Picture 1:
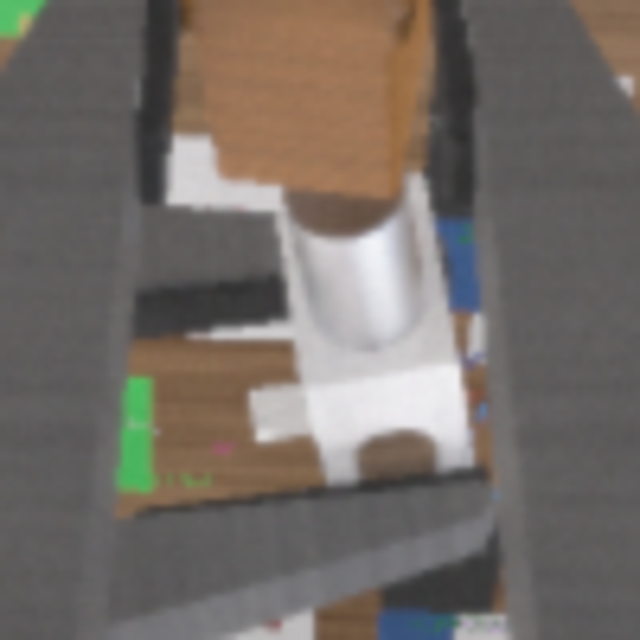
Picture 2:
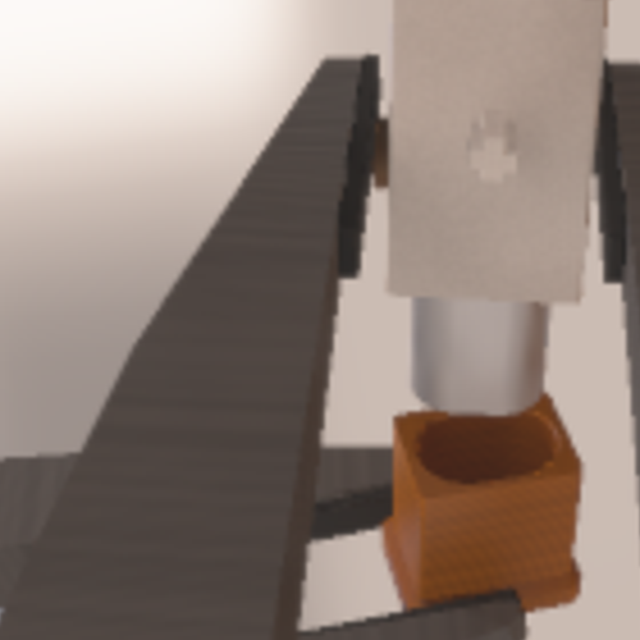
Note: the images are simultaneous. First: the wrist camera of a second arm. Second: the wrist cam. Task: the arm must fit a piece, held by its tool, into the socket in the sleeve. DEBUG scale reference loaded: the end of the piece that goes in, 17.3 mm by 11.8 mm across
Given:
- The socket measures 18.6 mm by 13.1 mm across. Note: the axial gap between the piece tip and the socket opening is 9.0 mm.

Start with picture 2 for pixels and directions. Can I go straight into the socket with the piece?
No. Tilt the piece's rear end 4.9° toward the viewer, pivoting on its tip. Twist it 16.7° anticlockwise, as seen from its rear end. Move the piece 1.8 mm to the right and 0.8 mm toward the viewer. Then guide it straight in.
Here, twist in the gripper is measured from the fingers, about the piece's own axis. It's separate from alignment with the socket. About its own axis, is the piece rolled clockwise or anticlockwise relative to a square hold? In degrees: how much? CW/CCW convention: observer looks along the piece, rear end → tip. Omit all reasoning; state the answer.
anticlockwise, 0.1°
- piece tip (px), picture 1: [341, 168]
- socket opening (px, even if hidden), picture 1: [325, 94]
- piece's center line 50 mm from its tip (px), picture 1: [396, 432]
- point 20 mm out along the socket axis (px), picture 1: [334, 223]
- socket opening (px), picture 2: [487, 443]
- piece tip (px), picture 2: [476, 387]
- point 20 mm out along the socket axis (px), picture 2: [494, 326]
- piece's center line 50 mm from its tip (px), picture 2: [497, 32]
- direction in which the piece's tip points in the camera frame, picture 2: [-0.04, 0.90, 0.43]
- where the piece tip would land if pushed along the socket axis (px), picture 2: [473, 438]
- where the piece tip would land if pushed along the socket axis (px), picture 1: [337, 108]
